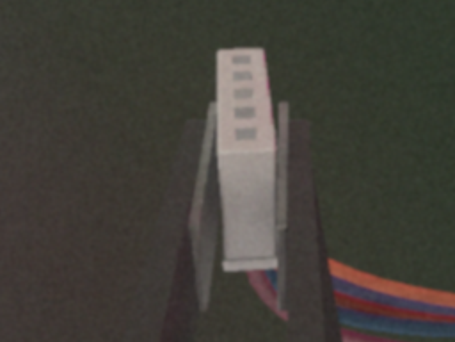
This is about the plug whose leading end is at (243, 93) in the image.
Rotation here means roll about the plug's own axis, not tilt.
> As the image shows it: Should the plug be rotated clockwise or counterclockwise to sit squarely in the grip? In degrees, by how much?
5° clockwise
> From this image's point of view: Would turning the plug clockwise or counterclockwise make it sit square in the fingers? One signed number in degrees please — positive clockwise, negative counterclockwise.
5
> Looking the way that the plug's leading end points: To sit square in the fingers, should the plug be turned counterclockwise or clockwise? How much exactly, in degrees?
5° counterclockwise
